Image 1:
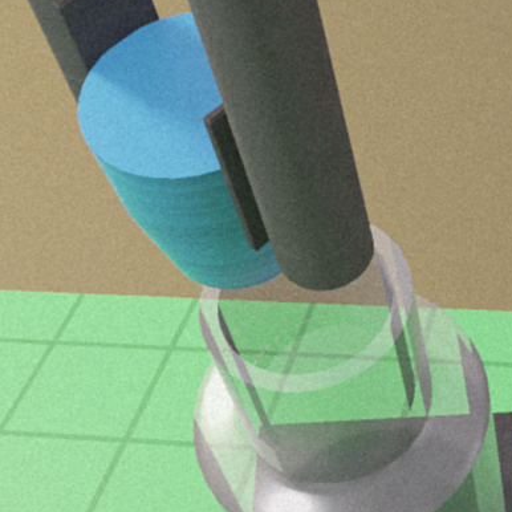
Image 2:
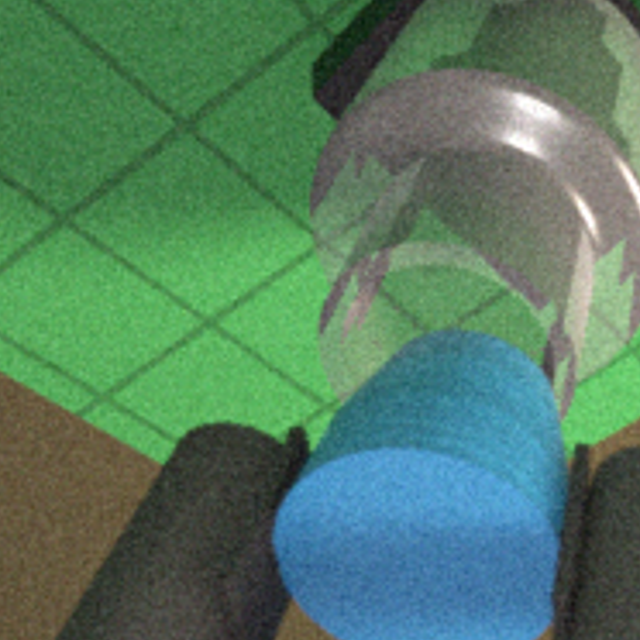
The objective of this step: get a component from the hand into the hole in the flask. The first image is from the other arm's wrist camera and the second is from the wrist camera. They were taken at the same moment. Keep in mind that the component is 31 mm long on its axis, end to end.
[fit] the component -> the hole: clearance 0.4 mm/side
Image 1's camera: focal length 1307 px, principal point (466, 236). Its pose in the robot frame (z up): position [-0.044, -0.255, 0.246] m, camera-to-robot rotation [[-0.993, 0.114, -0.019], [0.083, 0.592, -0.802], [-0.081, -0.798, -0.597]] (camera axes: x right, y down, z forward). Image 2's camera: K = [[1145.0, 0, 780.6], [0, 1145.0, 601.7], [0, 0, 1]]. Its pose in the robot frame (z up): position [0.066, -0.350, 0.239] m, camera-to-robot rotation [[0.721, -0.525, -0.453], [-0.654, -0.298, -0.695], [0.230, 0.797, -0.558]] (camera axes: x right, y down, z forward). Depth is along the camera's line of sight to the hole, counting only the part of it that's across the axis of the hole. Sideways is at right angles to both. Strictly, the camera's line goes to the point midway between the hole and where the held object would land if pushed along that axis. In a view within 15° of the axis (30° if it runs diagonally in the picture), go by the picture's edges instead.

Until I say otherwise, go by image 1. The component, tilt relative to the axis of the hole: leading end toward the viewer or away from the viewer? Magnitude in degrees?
0°

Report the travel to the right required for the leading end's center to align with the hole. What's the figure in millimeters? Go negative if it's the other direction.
6.0

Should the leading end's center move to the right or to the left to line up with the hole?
right

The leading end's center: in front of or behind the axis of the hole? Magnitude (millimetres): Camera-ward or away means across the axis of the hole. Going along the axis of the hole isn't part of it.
3.3 mm behind

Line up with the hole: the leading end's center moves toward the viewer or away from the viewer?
toward

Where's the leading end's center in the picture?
(240, 229)

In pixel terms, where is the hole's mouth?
(305, 297)

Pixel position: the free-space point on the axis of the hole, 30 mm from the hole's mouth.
(267, 181)

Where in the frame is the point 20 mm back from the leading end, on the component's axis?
(209, 144)

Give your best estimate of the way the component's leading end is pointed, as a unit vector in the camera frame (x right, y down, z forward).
[0.08, 0.59, 0.81]

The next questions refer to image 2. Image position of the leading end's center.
(469, 407)

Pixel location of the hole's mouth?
(449, 362)

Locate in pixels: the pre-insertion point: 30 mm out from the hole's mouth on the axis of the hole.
(406, 490)

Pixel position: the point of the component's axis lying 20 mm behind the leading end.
(441, 504)

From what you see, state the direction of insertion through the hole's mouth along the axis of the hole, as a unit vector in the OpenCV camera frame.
[-0.05, -0.66, 0.75]

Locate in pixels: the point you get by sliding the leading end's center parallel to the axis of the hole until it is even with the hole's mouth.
(489, 339)

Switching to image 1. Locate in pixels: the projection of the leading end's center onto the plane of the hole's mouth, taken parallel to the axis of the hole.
(264, 293)

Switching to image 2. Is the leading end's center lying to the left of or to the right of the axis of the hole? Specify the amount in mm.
4.0 mm right
